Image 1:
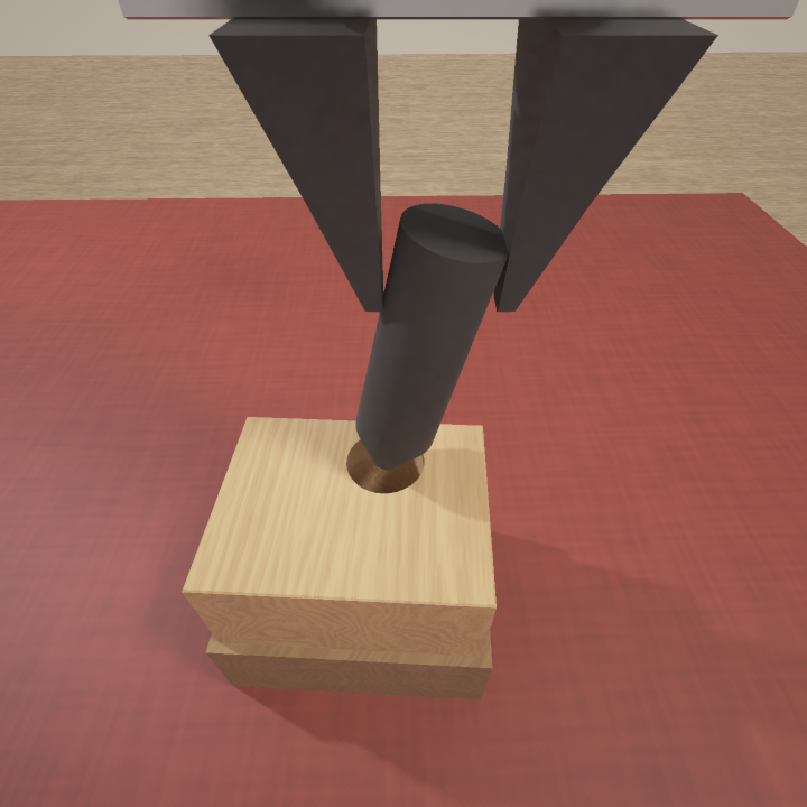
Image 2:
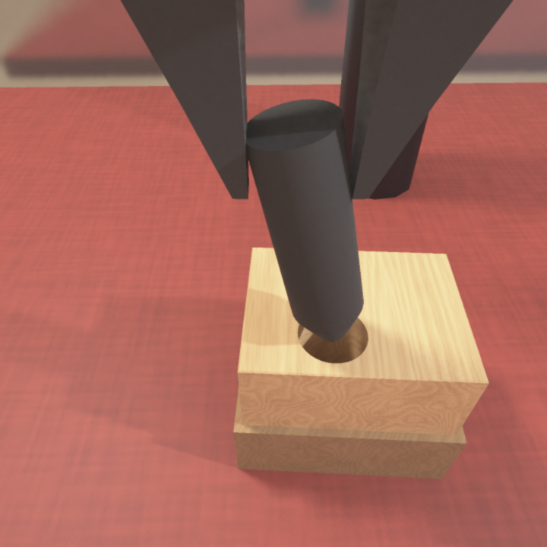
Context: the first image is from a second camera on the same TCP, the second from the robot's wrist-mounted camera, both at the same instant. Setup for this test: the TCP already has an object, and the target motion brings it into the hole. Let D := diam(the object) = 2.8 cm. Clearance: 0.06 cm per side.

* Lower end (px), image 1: (386, 456)
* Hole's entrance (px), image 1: (385, 460)
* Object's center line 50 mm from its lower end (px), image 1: (417, 356)
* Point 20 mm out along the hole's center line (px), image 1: (383, 425)
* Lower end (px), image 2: (332, 329)
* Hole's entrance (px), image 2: (332, 334)
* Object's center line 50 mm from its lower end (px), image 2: (314, 238)
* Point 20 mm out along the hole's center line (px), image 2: (337, 301)
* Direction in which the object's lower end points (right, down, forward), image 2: [0.21, 0.70, 0.69]
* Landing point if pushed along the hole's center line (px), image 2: (331, 333)
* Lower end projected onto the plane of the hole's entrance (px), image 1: (386, 461)
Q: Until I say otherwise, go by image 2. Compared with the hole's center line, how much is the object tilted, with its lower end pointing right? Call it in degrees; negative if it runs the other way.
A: +12
